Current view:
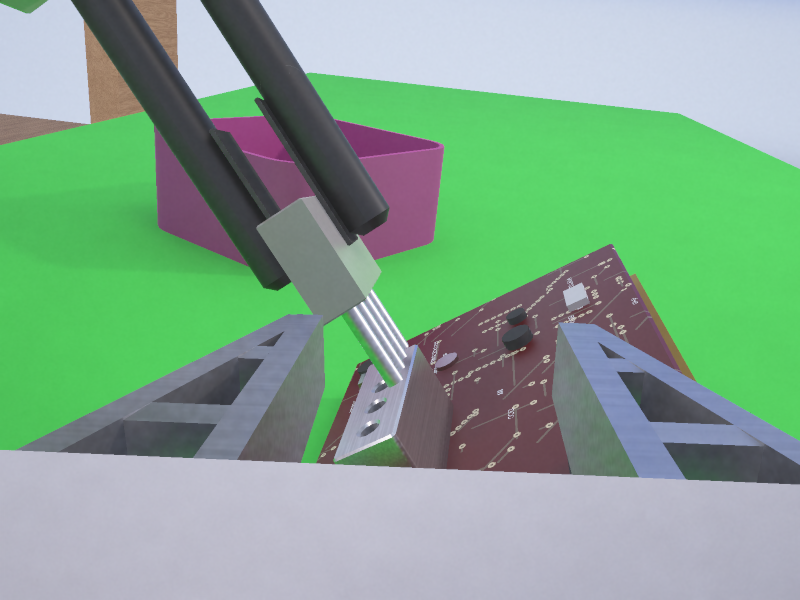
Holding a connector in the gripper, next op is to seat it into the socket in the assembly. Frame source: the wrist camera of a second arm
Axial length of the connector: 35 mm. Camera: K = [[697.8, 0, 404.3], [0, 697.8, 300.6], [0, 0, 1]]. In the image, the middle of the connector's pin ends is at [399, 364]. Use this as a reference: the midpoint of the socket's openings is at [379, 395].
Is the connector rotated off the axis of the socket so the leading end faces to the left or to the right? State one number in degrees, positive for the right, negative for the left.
1

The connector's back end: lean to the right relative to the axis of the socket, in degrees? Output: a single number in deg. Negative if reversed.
-1

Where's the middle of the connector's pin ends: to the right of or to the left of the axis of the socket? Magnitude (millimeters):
Right, 6.5 mm

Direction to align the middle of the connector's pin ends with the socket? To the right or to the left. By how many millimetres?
Left, 6.5 mm

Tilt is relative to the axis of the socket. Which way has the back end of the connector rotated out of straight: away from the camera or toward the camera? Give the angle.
Away from the camera, 8°

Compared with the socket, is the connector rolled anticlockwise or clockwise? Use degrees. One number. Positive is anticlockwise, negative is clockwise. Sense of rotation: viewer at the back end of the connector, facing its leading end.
9

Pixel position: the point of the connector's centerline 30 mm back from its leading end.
[313, 232]

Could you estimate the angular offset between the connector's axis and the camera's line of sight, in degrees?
79°

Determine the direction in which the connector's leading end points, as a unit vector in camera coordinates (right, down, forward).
[0.54, 0.84, 0.12]

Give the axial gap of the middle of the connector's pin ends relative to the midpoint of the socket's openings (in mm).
3.1 mm

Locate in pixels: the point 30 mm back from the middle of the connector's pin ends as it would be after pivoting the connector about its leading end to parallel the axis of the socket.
[317, 230]

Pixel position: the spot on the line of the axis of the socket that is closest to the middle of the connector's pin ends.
[370, 382]

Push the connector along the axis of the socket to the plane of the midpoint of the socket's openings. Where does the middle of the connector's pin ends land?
[407, 377]
